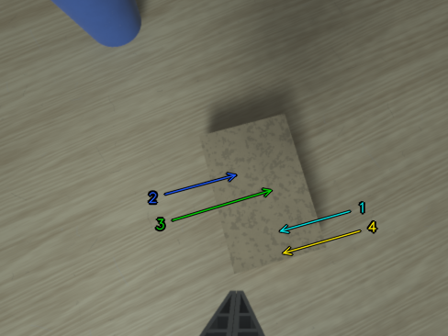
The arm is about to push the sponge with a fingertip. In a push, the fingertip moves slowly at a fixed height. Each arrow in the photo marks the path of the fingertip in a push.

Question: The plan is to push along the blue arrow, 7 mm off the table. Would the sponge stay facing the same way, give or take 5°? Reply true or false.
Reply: false
